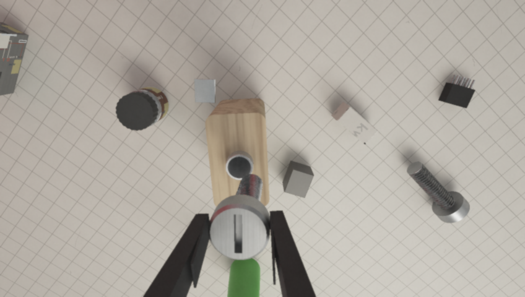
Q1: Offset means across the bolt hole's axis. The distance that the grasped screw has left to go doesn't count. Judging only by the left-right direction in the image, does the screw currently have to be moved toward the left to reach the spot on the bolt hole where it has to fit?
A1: Yes
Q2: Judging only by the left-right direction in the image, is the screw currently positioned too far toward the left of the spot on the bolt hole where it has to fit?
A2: No
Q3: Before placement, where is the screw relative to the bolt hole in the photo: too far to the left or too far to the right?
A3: It's too far to the right.
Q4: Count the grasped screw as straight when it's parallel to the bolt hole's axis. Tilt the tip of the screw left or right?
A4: Left
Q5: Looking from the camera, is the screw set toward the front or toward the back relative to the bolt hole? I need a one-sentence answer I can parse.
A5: It is set toward the back.
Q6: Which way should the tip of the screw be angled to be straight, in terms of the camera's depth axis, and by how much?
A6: Toward the camera, 3°
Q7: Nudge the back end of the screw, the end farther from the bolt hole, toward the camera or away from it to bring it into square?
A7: Away from it
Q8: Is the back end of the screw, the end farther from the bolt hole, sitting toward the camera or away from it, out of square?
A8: Toward the camera
